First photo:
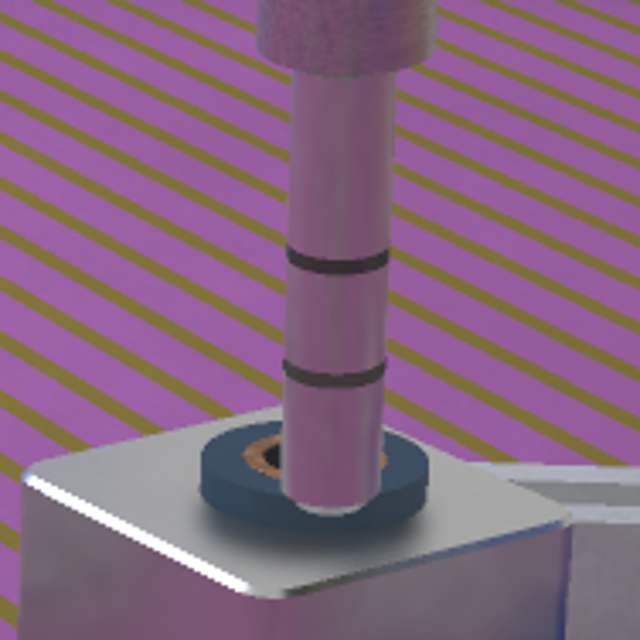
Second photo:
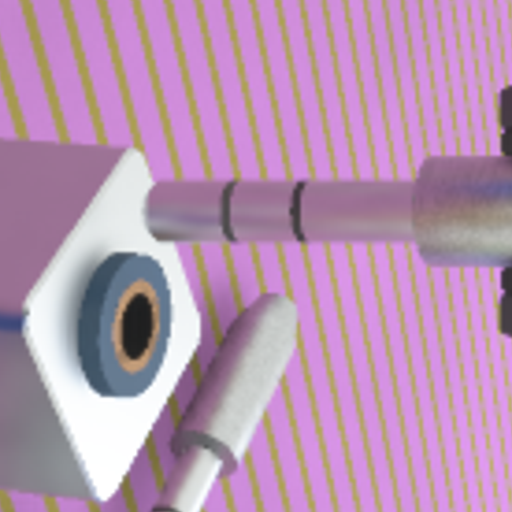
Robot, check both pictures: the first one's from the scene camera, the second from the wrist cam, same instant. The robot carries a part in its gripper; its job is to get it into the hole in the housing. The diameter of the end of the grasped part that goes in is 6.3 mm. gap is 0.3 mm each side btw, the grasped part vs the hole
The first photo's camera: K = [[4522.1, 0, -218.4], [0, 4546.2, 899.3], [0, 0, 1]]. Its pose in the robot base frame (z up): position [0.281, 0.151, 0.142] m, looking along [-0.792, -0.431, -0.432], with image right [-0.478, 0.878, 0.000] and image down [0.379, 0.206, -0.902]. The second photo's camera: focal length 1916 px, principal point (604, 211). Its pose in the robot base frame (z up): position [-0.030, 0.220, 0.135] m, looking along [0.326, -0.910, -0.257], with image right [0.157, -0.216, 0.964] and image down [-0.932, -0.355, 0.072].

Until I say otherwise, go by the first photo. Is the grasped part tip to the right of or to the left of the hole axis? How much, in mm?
1.1 mm right

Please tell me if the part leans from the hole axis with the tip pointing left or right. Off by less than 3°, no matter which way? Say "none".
none

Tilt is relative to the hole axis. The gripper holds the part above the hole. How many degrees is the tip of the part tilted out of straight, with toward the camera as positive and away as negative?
-4.1°

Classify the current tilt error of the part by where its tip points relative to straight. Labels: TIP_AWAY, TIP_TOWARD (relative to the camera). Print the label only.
TIP_AWAY

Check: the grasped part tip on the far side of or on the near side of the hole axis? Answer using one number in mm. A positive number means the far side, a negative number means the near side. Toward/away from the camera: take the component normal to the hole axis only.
-12.0

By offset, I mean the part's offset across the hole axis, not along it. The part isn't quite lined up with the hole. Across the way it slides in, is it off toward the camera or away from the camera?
toward
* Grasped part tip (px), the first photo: (329, 500)
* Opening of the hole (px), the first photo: (315, 457)
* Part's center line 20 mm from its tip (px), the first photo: (340, 202)
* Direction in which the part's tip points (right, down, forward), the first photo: [0.03, 0.87, 0.49]
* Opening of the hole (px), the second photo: (136, 326)
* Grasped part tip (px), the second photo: (152, 211)
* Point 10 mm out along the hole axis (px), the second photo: (225, 335)
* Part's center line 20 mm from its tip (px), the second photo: (335, 211)
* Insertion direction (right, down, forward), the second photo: [-0.96, -0.07, 0.26]
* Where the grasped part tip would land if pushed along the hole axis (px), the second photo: (138, 210)
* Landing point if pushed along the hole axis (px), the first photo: (328, 522)

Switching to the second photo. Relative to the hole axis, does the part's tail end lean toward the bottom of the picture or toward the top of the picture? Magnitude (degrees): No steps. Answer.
4.2° up

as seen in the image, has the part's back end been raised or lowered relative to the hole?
it's been raised.

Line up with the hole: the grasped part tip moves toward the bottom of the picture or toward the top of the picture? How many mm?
11.9 mm down

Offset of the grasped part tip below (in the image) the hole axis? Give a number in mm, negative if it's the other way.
-11.9
